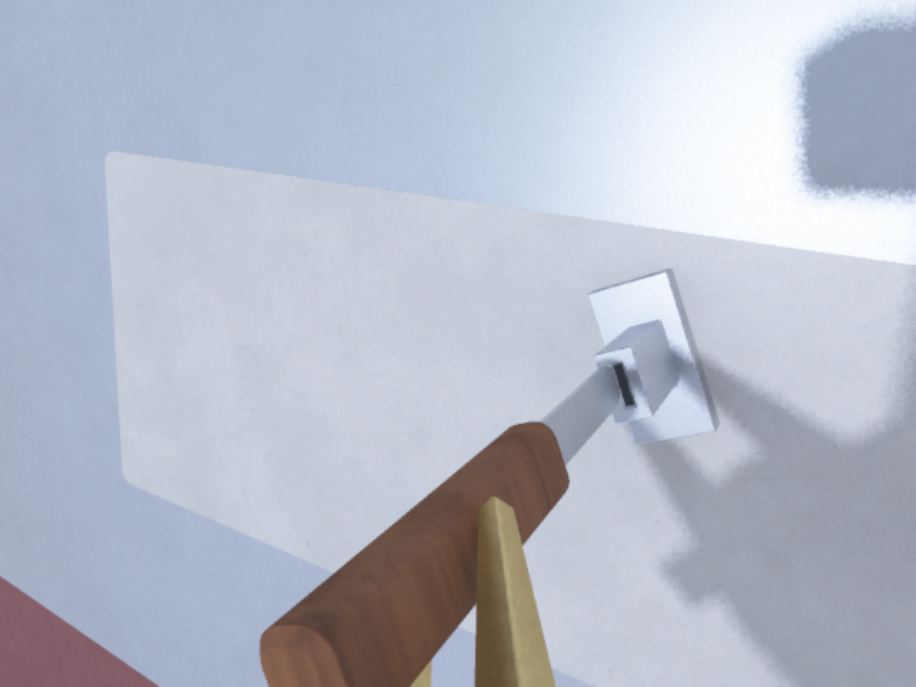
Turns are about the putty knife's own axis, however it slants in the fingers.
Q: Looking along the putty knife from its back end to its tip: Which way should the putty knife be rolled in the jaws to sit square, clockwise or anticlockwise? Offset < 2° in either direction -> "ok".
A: anticlockwise
